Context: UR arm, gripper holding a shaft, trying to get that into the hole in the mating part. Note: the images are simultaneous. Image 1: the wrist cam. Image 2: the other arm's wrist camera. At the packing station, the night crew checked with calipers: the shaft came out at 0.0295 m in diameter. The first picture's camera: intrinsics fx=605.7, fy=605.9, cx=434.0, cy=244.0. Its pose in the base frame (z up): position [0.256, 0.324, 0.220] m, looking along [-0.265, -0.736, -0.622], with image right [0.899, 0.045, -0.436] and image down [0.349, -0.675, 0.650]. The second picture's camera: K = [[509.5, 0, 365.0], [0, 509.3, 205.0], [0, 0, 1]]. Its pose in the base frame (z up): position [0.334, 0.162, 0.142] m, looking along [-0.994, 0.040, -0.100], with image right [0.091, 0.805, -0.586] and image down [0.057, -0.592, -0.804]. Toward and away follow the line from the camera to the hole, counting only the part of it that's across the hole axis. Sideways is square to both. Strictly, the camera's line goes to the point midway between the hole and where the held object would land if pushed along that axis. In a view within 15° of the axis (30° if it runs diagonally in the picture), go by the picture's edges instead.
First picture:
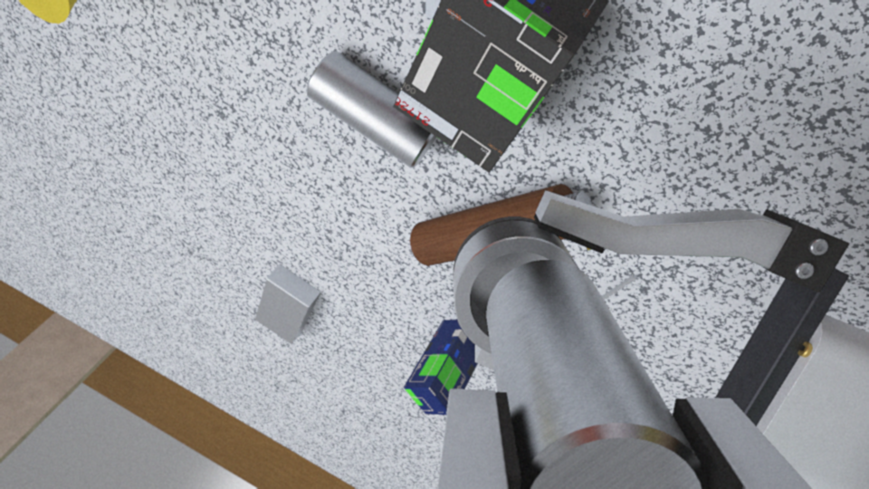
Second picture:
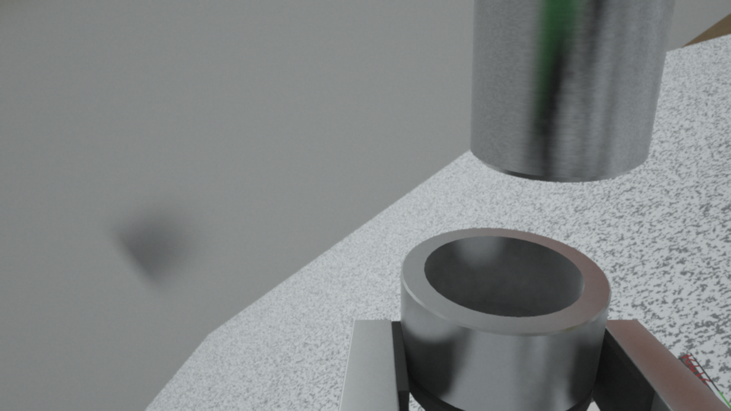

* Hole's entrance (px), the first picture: (520, 300)
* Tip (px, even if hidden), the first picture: (543, 310)
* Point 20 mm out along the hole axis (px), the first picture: (528, 328)
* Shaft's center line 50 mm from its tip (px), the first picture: (584, 429)
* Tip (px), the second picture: (553, 155)
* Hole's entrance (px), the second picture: (501, 271)
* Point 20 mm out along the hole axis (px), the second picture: (510, 175)
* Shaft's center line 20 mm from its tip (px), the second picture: (564, 38)
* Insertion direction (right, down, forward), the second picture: [0.03, 0.92, 0.40]
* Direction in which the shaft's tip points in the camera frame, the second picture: [0.06, 0.91, 0.41]
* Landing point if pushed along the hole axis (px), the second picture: (539, 270)
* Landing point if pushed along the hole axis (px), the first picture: (530, 278)
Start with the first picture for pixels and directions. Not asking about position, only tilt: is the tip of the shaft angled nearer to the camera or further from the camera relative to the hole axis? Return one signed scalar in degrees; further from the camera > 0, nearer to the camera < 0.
-2
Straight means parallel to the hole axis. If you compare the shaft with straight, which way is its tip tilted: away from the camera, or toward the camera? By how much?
Toward the camera, 2 degrees
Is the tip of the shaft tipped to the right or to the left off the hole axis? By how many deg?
Right, 1°
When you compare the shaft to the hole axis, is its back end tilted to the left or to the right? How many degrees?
Left, 1°
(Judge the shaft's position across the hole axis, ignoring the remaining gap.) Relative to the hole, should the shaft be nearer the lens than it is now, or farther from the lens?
Farther
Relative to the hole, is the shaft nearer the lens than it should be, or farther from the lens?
Nearer
